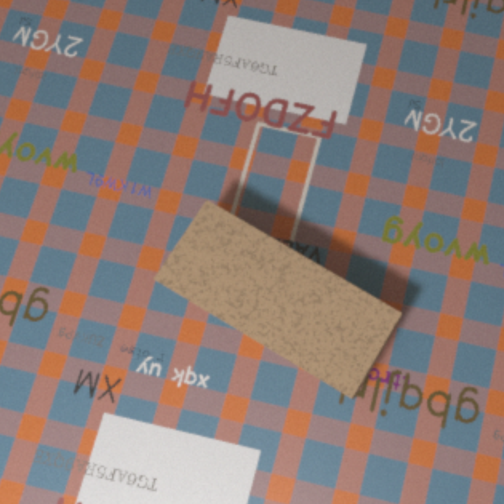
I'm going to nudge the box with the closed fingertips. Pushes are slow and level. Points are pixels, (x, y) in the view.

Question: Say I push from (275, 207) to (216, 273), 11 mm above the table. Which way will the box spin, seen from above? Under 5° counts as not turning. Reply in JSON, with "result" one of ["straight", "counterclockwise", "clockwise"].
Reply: {"result": "counterclockwise"}
